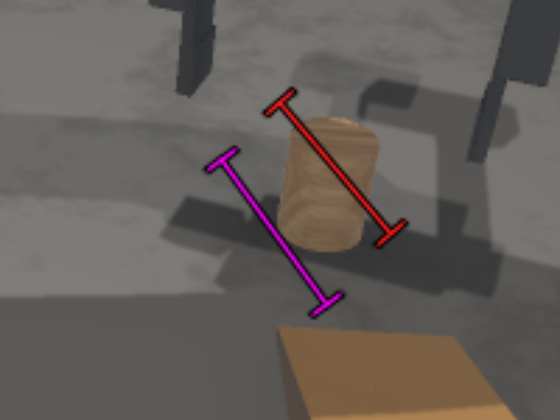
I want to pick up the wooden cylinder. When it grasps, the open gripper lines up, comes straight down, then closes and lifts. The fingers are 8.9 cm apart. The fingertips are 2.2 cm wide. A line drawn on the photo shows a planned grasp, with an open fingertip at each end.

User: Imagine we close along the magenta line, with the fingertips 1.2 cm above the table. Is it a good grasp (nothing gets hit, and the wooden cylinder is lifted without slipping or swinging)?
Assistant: No.
